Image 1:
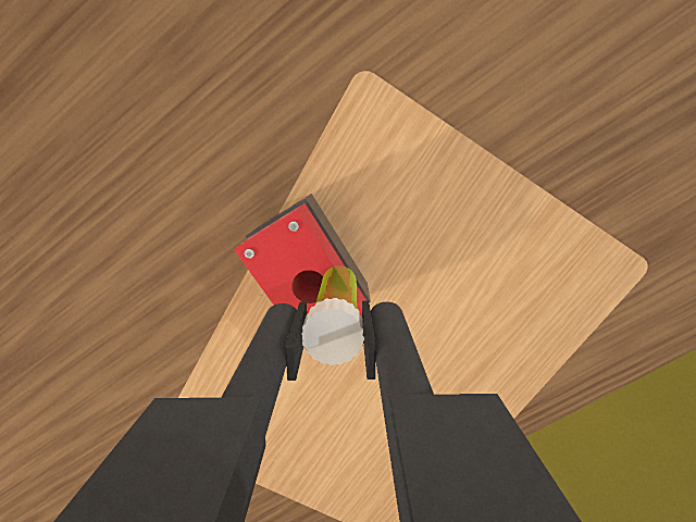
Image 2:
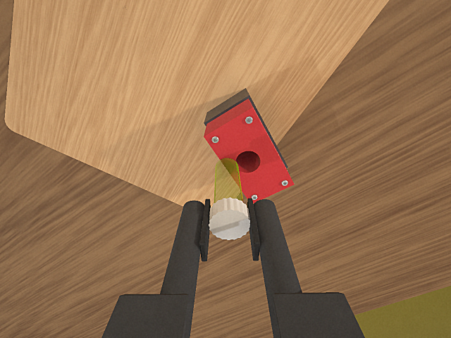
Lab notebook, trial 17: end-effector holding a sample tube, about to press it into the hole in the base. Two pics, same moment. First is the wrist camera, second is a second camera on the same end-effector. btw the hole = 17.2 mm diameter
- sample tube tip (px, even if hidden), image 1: (339, 281)
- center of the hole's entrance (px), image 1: (309, 286)
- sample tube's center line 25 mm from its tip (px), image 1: (337, 301)
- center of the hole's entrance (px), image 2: (247, 162)
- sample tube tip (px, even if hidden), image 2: (226, 167)
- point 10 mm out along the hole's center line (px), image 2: (249, 169)
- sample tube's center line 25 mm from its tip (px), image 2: (227, 188)
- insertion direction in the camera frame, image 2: [0.01, -0.49, 0.87]
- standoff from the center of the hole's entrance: 1.3 mm
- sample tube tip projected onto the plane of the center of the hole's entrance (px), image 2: (226, 166)
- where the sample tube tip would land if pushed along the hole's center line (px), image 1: (339, 280)
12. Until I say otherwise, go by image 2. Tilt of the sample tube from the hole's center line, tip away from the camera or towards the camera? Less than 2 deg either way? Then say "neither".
neither
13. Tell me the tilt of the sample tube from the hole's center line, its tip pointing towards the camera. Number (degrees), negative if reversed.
+1
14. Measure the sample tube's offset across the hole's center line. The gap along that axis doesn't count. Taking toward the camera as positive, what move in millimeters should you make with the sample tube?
1.8 mm
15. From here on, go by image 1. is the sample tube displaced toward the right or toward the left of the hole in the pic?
toward the right
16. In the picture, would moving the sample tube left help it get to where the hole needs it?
Yes
